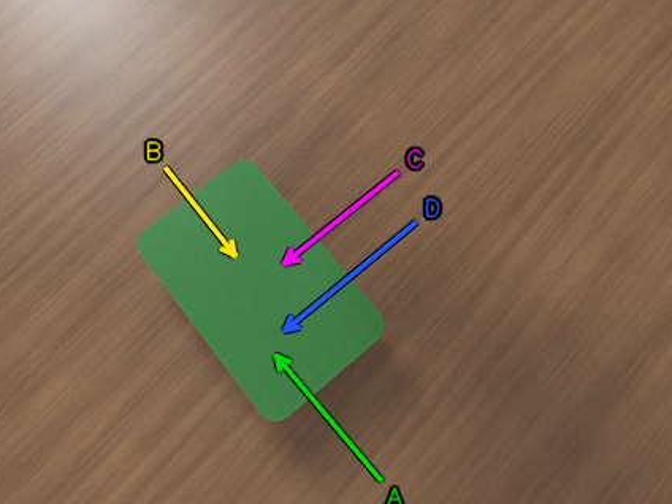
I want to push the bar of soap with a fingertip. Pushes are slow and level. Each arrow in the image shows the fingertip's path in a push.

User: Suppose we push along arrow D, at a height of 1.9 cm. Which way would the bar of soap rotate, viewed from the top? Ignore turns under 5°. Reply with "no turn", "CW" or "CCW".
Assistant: CW
